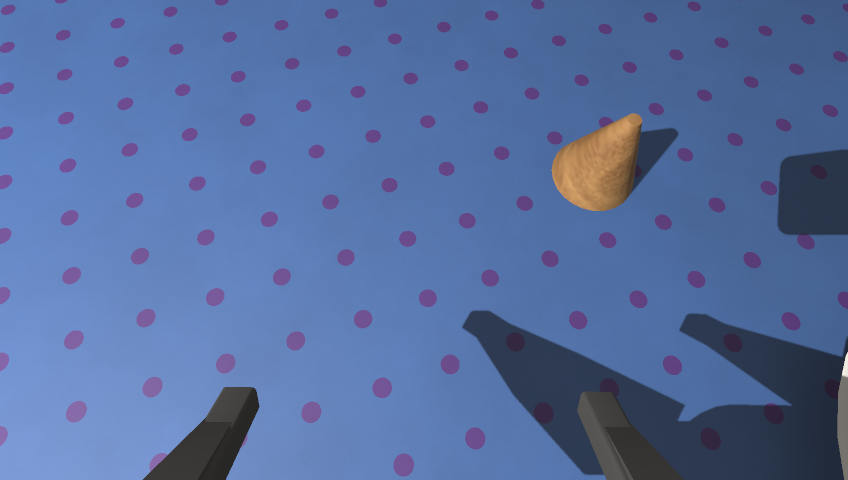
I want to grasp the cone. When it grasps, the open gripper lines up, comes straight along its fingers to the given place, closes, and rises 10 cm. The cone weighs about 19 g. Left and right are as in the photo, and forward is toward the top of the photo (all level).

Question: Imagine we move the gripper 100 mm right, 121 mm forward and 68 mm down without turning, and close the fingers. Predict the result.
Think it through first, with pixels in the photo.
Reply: Open fingertips: (528, 151) and (691, 154)
Their height above the table: 18 mm
Way in: clear.
The fingers overlap it by 19 mm from their tips.
Width at the pads: 32 mm
Once gripped, the pads press on it about 20° from head-on.
Weight: about 19 g
Center of mass: (602, 160)
The pads can hold that.
Answer: It's held firmly, and lifts cleanly.

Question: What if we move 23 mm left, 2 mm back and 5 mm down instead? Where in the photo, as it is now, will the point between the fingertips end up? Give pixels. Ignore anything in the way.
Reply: (336, 408)

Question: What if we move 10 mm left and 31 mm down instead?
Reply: (390, 399)

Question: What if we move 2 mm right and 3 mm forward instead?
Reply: (424, 389)

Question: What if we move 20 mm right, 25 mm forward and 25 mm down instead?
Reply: (476, 322)

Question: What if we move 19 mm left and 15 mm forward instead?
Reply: (350, 340)

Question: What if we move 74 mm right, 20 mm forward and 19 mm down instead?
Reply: (644, 334)
